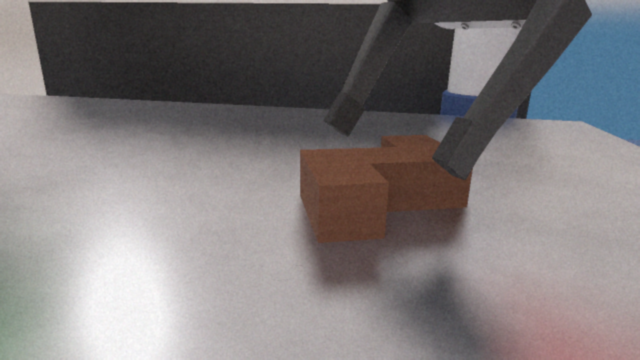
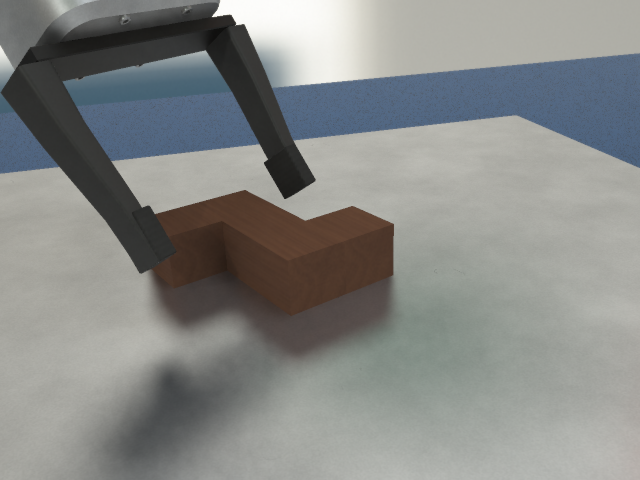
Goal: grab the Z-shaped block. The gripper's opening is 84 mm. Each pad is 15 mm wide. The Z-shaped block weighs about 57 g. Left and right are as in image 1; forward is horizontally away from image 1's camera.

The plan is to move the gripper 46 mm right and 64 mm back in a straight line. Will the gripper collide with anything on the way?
Yes
